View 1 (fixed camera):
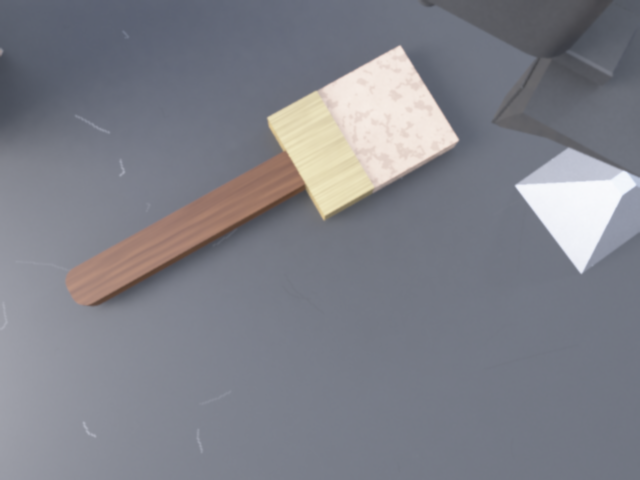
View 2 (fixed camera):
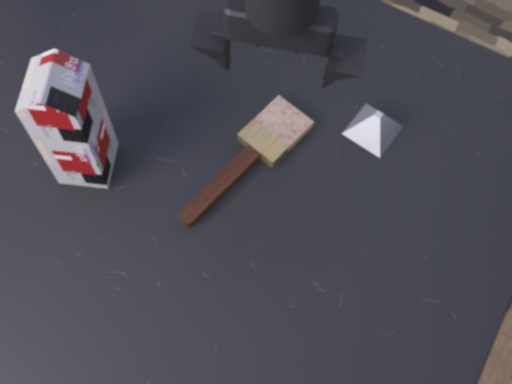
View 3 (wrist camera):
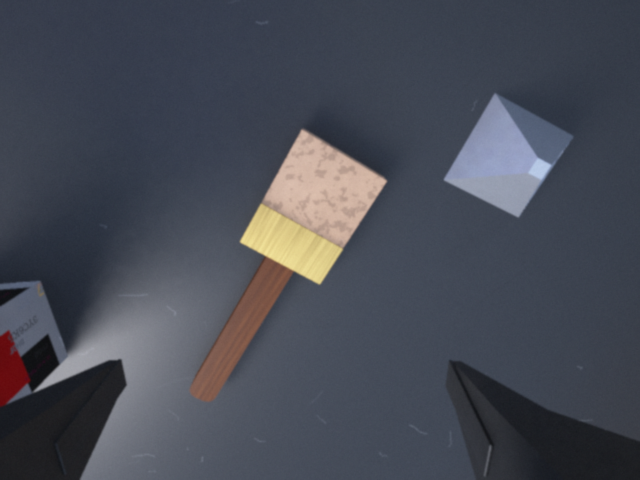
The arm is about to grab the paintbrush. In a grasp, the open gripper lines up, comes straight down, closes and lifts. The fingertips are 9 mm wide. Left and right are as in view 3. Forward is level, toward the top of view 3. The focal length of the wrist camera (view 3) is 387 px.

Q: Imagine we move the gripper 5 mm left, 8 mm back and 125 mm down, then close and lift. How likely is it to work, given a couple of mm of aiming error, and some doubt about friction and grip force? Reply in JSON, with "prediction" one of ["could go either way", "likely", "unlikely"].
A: {"prediction": "likely"}

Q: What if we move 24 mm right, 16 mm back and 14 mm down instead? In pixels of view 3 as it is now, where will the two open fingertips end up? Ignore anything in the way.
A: (227, 383) and (502, 384)

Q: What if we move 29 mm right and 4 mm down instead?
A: (231, 363) and (544, 364)

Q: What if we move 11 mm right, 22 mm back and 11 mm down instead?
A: (185, 404) and (462, 406)

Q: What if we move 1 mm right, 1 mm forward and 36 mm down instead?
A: (174, 303) and (420, 304)
